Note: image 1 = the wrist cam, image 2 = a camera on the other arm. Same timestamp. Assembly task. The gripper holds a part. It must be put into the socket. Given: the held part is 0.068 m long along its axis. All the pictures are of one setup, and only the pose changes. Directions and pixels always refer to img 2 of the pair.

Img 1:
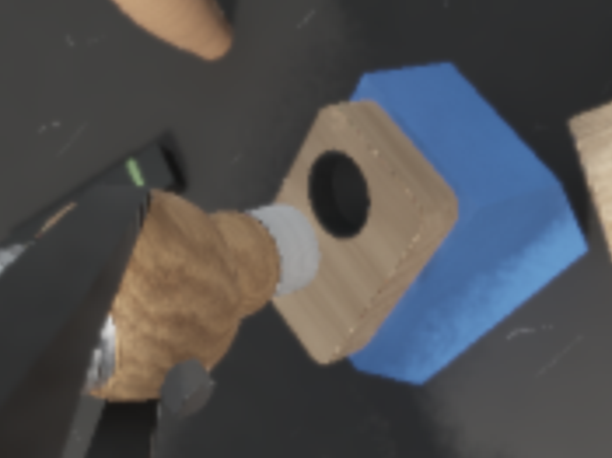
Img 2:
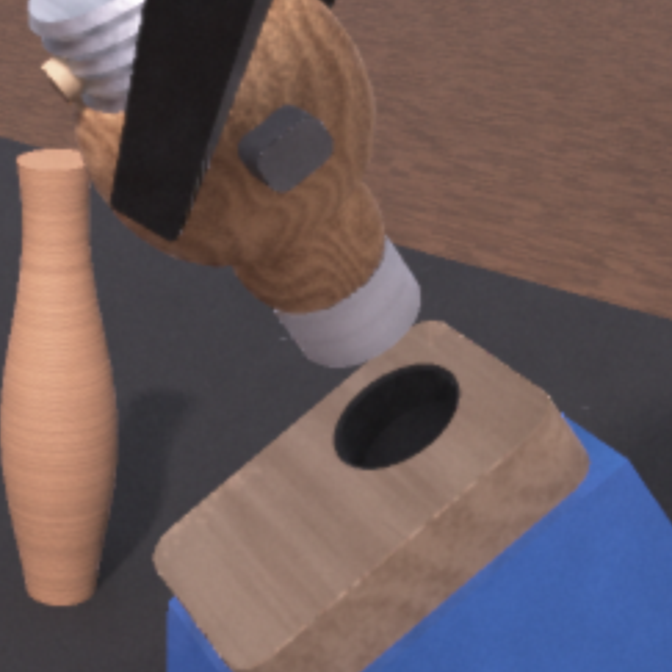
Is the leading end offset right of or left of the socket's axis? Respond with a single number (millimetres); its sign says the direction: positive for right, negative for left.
4.4
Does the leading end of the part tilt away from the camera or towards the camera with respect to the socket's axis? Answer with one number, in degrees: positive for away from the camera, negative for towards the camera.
2
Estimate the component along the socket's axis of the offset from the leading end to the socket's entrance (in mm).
25.0

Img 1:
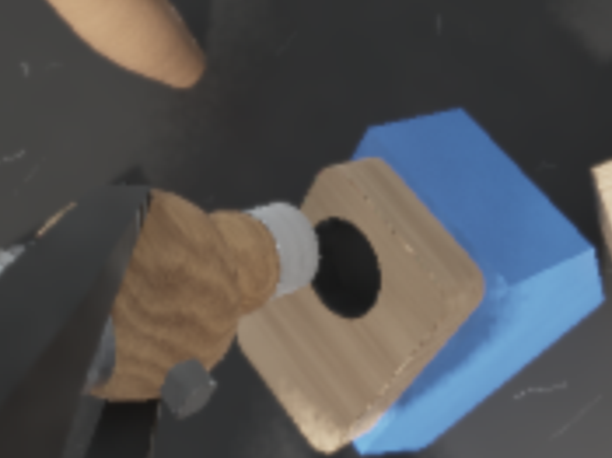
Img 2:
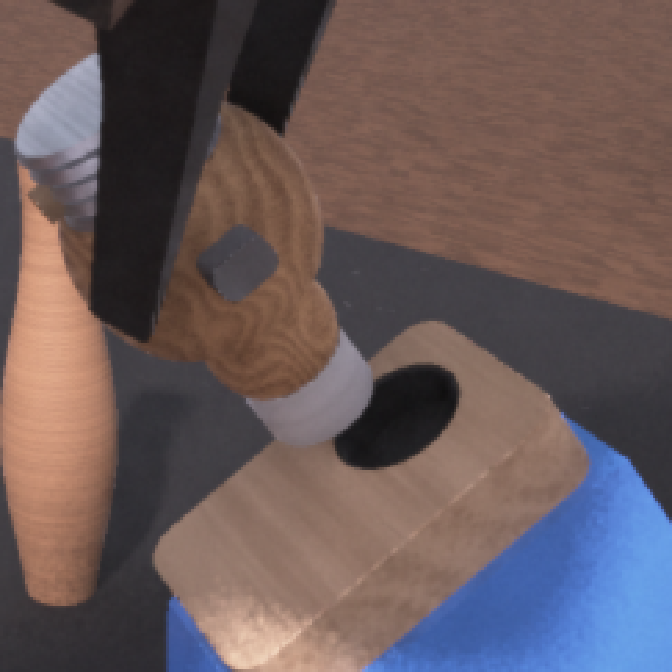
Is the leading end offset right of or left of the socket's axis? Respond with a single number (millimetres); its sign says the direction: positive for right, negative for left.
-8.0
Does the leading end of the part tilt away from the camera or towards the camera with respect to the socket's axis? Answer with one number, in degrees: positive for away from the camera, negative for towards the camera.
0
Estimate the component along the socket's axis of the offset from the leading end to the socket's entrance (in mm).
1.3

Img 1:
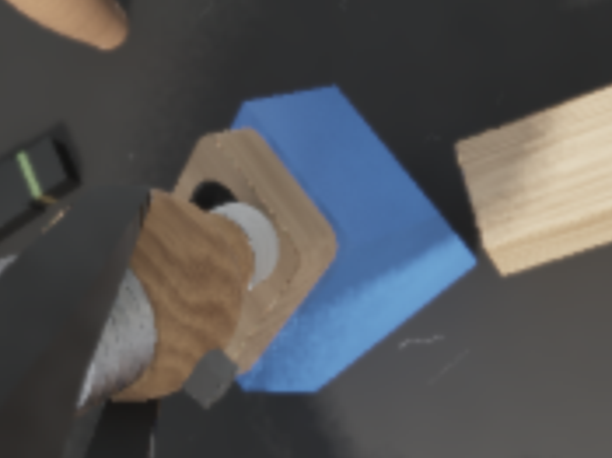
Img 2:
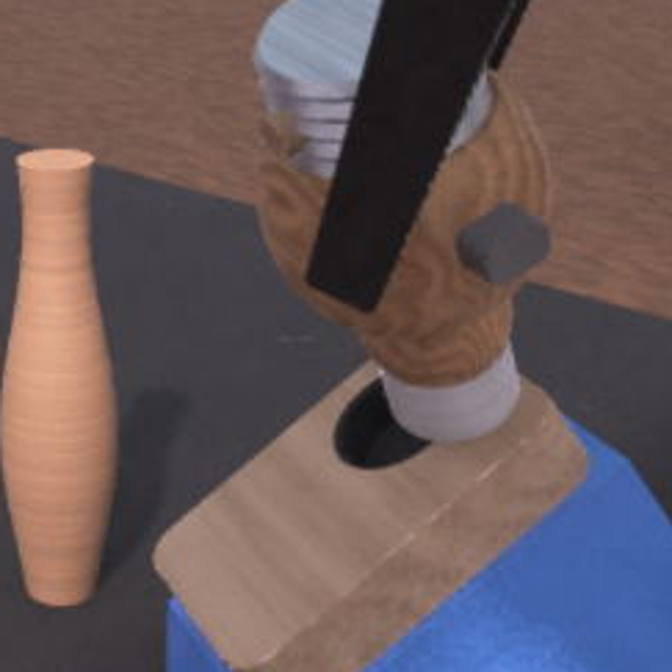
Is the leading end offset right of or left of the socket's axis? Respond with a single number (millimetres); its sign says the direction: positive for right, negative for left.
8.9
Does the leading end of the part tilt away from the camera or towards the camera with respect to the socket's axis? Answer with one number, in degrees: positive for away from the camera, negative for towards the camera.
10
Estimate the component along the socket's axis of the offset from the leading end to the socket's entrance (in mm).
3.3

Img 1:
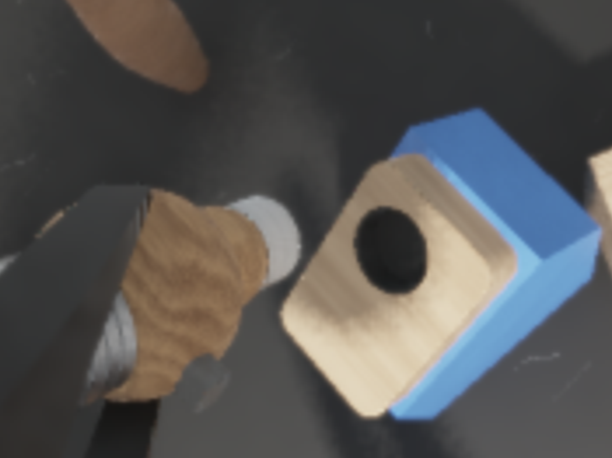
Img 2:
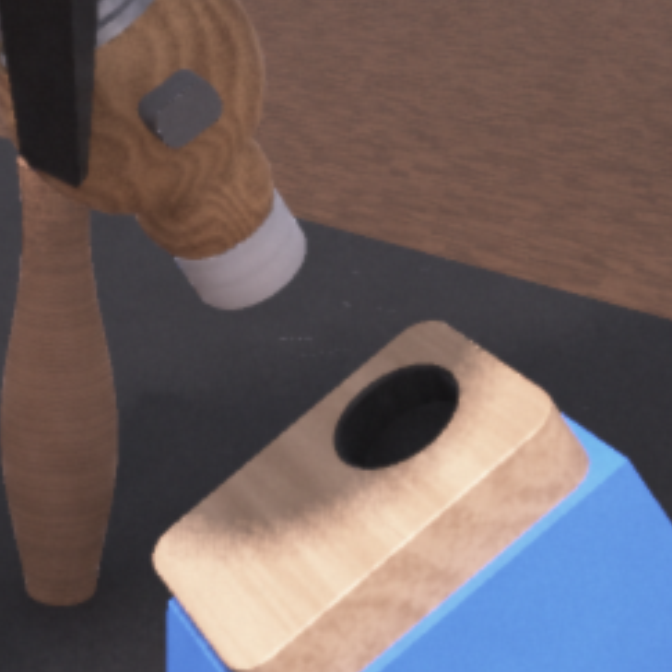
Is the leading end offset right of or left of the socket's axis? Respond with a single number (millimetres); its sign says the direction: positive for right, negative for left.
-3.9
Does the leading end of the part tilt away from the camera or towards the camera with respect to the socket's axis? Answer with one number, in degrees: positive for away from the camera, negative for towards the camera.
4
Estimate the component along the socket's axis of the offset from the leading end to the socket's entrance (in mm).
27.3

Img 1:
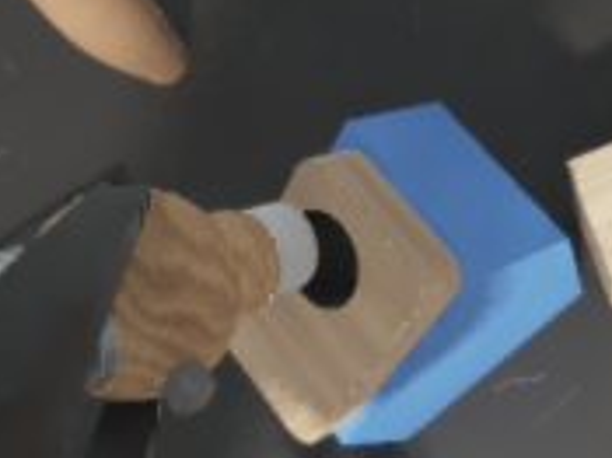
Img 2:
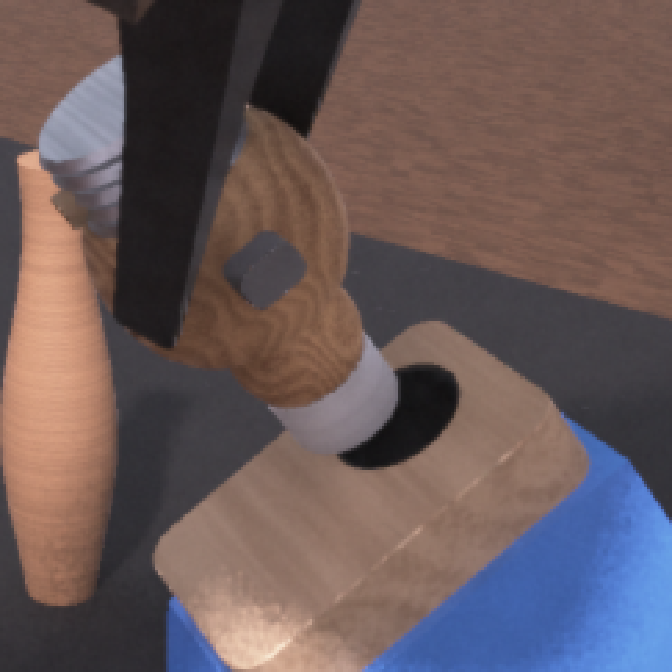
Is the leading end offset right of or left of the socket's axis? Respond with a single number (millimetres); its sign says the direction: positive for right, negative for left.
-5.5
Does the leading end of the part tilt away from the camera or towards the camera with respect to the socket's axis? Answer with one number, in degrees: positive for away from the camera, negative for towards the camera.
0
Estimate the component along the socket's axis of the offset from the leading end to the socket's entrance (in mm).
0.1
